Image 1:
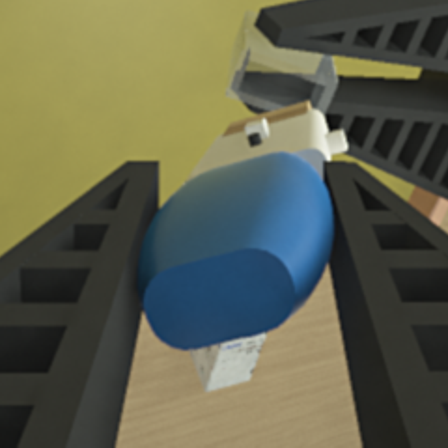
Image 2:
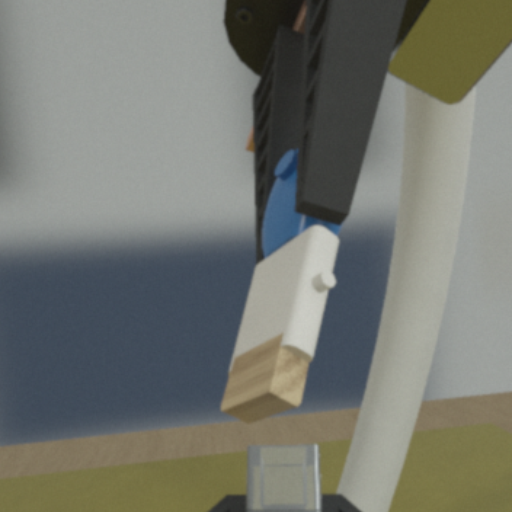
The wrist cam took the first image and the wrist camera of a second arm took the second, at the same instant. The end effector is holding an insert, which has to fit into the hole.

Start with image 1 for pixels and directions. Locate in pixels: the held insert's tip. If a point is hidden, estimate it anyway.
(274, 127)
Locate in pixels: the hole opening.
(281, 88)
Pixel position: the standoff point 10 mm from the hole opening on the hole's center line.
(282, 110)
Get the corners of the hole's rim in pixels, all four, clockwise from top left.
(249, 60), (325, 86), (313, 116), (237, 90)
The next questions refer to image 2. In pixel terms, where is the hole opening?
(283, 456)
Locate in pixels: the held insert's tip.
(258, 409)
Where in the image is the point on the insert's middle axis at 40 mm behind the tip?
(297, 243)
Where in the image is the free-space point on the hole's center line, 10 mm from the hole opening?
(282, 401)
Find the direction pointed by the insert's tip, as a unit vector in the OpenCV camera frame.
[-0.20, 0.84, -0.51]
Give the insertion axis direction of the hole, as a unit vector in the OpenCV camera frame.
[0.01, 0.93, -0.37]
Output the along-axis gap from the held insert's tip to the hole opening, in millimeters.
8.6 mm
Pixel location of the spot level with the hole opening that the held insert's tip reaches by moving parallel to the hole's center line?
(257, 456)
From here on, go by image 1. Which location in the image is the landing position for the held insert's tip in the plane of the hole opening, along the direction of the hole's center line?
(274, 106)
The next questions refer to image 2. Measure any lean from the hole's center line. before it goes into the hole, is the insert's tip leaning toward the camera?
yes
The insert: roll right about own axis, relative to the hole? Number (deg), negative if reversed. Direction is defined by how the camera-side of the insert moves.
38
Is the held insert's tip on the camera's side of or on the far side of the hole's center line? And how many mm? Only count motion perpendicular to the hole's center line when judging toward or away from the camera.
0.0 mm
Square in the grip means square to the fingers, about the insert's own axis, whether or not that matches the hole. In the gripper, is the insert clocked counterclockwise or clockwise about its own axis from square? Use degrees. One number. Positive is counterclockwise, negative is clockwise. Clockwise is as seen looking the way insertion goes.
17
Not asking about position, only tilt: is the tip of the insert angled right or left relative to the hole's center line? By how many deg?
left, 12°
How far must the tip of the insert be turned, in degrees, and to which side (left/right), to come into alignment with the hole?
12 degrees, right
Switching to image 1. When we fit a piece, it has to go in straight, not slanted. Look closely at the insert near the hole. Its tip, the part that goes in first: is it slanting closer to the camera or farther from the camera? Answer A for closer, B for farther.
B
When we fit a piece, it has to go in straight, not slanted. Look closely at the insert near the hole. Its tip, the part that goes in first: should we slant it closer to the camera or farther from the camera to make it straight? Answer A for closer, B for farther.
A
